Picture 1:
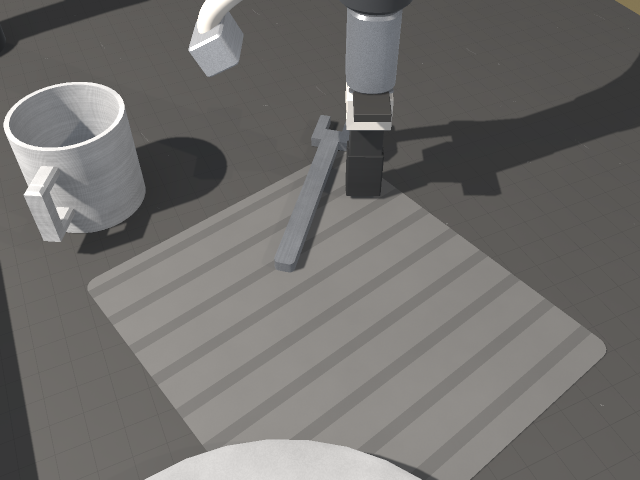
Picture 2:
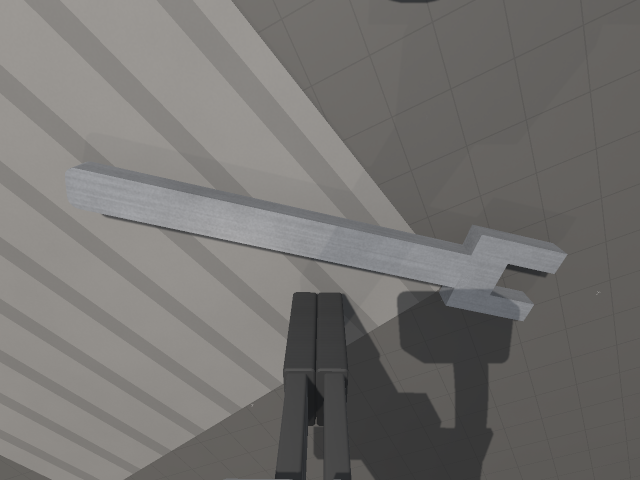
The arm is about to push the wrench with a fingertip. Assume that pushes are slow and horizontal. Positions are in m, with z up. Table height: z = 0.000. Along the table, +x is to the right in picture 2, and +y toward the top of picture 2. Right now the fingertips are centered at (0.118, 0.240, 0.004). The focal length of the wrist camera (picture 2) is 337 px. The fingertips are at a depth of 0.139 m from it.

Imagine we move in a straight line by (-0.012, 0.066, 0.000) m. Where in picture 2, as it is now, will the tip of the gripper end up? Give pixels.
(279, 158)

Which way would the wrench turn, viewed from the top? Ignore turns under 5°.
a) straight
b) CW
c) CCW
b

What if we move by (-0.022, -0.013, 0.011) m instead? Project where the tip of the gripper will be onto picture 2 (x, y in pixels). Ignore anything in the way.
(261, 360)

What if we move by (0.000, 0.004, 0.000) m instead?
(317, 309)
